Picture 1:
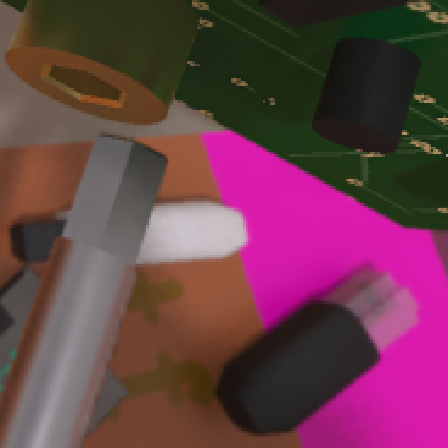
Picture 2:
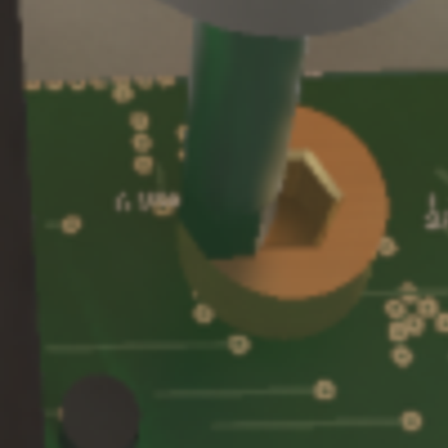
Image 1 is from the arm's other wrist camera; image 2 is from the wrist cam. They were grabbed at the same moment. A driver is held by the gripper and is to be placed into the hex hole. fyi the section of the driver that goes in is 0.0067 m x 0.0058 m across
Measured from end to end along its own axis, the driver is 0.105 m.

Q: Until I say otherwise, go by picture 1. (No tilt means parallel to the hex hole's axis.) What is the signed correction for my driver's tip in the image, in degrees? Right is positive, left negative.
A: 2°
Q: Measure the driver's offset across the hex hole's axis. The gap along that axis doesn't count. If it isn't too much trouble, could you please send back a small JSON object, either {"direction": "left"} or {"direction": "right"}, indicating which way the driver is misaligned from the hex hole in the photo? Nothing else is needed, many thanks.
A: {"direction": "right"}
